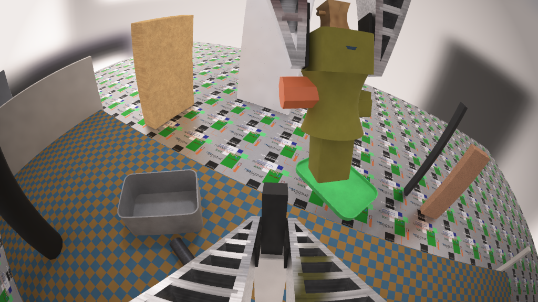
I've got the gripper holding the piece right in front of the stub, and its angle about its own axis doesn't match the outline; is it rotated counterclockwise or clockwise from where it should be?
It's rotated 9° counterclockwise from where it should be.
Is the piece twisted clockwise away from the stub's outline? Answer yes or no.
No
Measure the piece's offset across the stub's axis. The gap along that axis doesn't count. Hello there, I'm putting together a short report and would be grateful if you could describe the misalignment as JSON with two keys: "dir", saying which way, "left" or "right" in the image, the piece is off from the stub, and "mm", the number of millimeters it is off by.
{"dir": "right", "mm": 25.5}
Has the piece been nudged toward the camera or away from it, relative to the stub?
Away from it
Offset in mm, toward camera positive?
-5.4 mm
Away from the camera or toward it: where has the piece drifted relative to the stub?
Away from it
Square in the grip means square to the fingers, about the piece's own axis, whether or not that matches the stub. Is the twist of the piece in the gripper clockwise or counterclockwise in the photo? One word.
counterclockwise
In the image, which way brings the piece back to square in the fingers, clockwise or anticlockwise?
clockwise
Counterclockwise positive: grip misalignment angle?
+9°
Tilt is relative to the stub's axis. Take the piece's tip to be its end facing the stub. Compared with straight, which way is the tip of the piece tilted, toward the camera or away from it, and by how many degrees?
Away from the camera, 5°
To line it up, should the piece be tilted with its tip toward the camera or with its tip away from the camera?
Tilt it 5° with its tip toward the camera.
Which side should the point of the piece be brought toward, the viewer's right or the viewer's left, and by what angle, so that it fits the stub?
The viewer's left, 3°
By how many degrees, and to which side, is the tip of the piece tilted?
3° to the right
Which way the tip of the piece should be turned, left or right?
It should be turned to the left.
